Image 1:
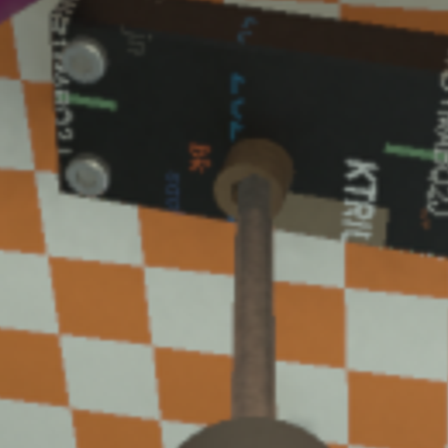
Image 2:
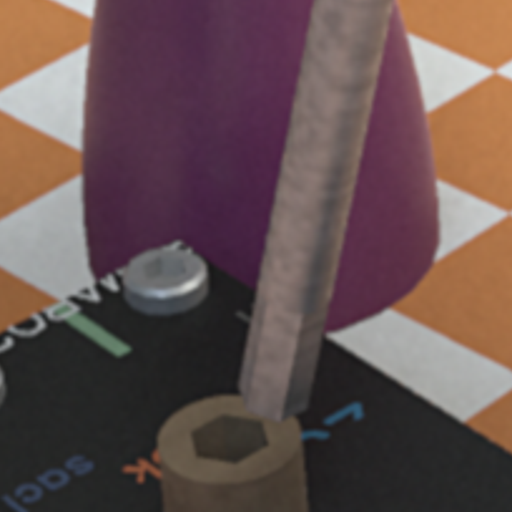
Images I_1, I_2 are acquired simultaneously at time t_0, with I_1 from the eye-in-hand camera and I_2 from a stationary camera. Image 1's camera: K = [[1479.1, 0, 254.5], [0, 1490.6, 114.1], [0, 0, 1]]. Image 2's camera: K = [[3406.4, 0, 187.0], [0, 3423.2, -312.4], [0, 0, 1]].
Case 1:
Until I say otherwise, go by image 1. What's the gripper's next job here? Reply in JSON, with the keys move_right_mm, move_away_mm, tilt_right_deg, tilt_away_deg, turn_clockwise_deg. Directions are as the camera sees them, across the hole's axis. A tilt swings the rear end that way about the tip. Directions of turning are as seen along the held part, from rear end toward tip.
{"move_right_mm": -0.3, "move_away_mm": 3.3, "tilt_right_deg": -11, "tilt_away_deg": 10, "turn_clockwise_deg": 2}

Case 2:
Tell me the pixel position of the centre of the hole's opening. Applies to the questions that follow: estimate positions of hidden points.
(248, 194)

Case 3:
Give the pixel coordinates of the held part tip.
(254, 187)

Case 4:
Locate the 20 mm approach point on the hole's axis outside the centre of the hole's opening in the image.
(211, 282)

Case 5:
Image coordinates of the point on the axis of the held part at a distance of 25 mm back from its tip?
(254, 288)

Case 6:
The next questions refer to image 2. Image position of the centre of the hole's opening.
(229, 438)

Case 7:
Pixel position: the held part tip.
(272, 400)

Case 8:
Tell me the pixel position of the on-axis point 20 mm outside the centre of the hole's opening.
(205, 191)

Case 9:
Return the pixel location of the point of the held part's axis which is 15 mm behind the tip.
(306, 231)

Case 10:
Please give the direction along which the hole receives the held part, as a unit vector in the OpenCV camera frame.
[0.08, 0.91, 0.41]

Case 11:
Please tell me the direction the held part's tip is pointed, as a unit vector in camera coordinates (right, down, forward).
[-0.14, 0.85, 0.50]

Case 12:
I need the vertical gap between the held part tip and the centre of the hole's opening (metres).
0.002

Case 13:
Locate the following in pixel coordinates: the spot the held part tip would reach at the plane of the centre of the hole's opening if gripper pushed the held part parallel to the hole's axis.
(274, 427)

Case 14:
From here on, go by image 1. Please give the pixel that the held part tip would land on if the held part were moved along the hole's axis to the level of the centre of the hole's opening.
(258, 178)
